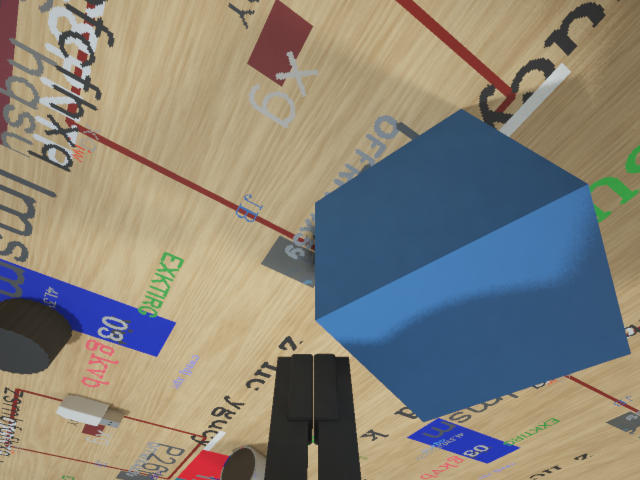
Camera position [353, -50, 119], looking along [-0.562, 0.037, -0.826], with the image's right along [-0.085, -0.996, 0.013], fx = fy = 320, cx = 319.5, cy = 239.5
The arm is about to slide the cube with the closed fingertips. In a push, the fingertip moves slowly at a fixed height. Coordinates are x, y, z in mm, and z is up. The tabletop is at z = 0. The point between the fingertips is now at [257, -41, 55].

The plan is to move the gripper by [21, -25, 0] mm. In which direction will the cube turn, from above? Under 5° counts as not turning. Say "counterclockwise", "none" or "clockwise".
clockwise

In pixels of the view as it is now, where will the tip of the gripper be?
[389, 320]

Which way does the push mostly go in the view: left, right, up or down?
right

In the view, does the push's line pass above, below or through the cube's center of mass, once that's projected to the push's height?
Above it

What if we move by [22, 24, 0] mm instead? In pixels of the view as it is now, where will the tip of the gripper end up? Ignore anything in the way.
[226, 329]

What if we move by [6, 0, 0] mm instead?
[311, 356]

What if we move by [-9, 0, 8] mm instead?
[315, 406]

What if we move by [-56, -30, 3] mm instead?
[396, 448]

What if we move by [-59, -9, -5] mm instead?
[345, 435]

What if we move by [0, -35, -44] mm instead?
[392, 273]
